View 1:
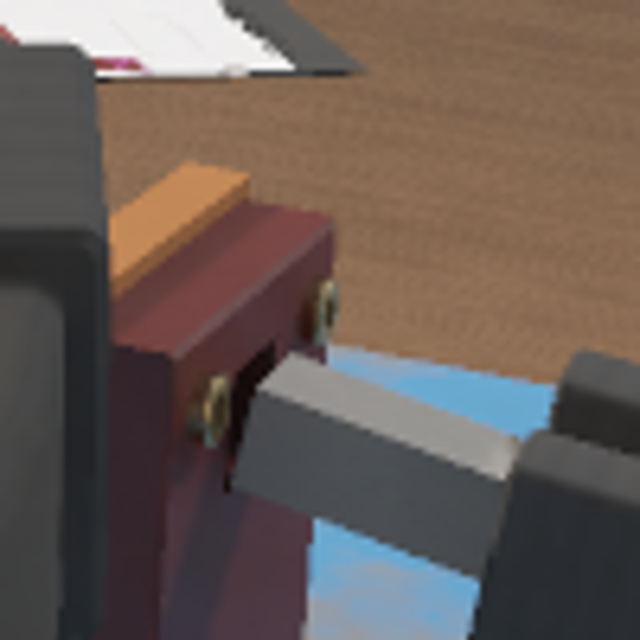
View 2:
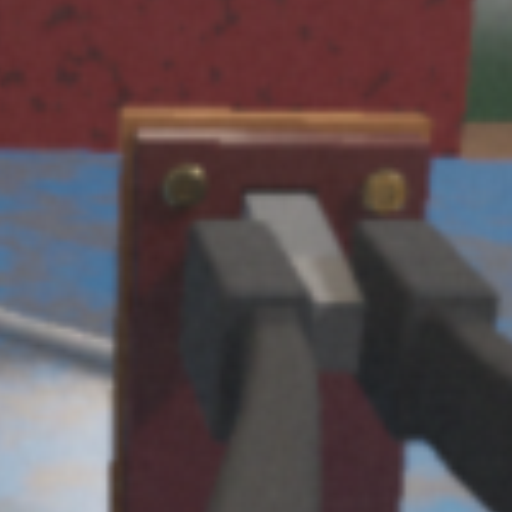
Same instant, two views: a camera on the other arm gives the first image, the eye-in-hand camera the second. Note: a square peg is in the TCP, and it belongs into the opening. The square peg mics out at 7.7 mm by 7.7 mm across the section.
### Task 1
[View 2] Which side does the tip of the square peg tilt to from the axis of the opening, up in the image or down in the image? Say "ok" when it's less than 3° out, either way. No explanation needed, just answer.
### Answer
Up
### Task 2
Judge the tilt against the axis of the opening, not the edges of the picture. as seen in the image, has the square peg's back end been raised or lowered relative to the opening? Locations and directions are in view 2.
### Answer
it's been lowered.
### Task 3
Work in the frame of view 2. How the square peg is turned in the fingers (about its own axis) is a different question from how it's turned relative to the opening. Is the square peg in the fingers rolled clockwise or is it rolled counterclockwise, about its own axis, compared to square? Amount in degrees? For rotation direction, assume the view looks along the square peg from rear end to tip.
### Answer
0°
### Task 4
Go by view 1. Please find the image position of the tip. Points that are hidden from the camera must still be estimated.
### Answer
[261, 418]
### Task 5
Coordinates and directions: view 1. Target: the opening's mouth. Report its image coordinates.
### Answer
[250, 415]
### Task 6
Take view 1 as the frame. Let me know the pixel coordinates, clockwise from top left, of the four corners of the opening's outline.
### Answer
[233, 376], [276, 337], [267, 452], [224, 494]
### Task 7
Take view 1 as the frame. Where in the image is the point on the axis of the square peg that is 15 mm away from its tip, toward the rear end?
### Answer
[462, 494]
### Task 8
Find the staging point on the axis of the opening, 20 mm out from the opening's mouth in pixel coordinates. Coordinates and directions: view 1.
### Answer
[526, 472]
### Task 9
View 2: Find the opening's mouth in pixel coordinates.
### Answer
[277, 224]
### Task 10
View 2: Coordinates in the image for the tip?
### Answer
[276, 225]
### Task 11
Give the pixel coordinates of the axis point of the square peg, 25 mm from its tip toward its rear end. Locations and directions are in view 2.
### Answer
[316, 325]
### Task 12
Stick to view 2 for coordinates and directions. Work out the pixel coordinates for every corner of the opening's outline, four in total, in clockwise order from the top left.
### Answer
[241, 186], [317, 188], [312, 261], [237, 259]
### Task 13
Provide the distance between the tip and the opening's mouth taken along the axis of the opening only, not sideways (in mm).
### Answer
0.9 mm
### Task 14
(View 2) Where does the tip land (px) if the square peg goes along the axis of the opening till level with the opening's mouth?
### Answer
[275, 224]
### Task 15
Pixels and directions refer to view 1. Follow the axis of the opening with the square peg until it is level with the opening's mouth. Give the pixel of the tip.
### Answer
[249, 416]
